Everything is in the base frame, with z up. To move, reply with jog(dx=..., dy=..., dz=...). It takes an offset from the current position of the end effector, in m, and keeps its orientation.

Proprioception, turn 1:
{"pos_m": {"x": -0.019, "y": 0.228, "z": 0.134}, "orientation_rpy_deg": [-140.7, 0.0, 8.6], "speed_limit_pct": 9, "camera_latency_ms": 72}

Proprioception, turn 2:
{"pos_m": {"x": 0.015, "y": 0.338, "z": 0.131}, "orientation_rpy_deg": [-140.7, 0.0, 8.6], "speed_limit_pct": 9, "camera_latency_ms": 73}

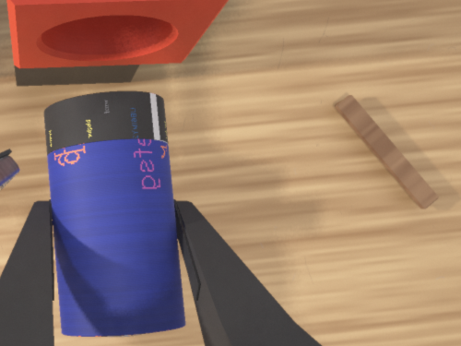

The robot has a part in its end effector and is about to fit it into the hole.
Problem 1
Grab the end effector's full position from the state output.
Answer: {"x": 0.015, "y": 0.338, "z": 0.131}
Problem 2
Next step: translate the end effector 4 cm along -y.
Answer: jog(dx=0.000, dy=-0.040, dz=0.000)
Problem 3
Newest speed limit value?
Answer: 9%
